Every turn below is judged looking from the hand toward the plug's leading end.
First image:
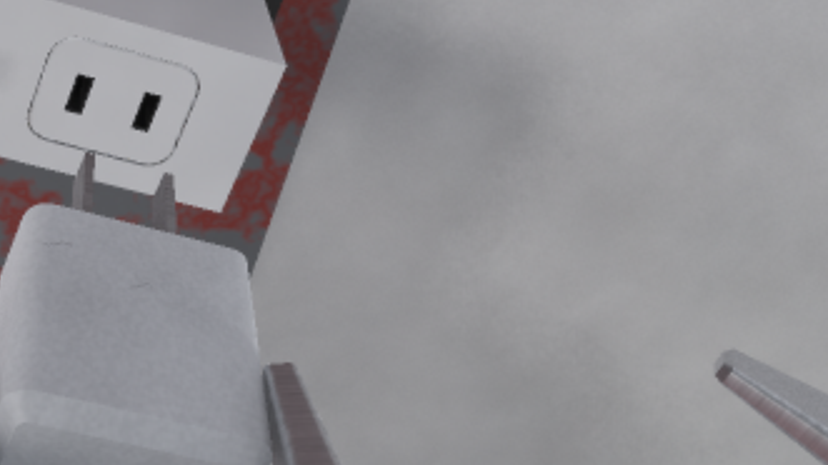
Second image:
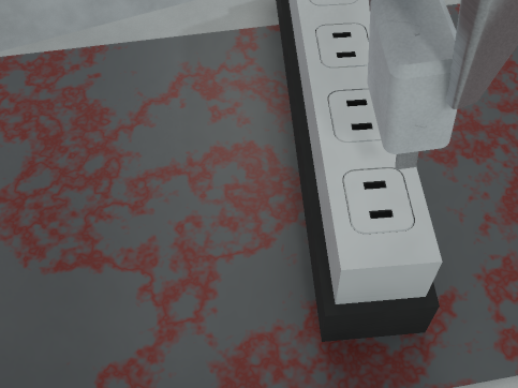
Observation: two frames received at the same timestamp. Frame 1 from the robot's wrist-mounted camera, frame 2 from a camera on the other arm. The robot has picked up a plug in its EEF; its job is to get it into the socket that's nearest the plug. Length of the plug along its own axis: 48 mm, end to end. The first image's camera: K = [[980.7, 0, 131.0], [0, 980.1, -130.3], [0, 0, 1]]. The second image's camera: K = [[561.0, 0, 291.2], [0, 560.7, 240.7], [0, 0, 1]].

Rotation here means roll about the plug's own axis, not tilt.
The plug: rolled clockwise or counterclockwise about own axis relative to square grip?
clockwise

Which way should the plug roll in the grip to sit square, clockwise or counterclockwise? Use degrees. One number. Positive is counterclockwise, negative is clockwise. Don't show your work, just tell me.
+19
